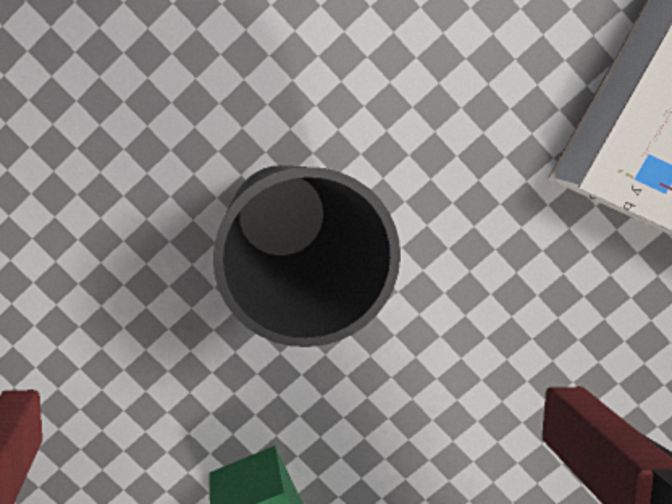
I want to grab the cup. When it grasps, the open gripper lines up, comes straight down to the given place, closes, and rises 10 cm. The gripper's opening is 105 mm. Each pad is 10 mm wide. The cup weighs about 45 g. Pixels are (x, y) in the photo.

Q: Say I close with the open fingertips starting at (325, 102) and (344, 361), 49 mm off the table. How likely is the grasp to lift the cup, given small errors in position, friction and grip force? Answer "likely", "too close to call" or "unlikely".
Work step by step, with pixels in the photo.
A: Way in: clear.
The fingers overlap it by 28 mm from their tips.
Width at the pads: 60 mm
Once gripped, the pads press on it about 20° from head-on.
Weight: about 45 g
Center of mass: (290, 231), 16 mm horizontally from the middle of where it's gripped
The pads can hold that.
Answer: likely
